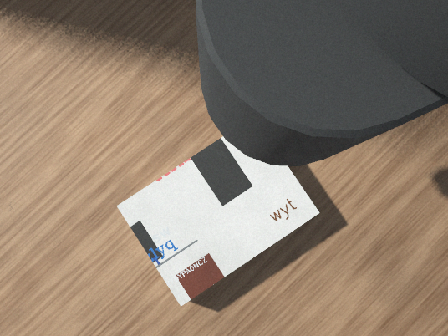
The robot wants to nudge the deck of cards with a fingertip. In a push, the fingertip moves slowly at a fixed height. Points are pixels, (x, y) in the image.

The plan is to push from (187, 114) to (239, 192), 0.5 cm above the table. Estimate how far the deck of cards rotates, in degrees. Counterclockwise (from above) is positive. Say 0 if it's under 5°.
-25
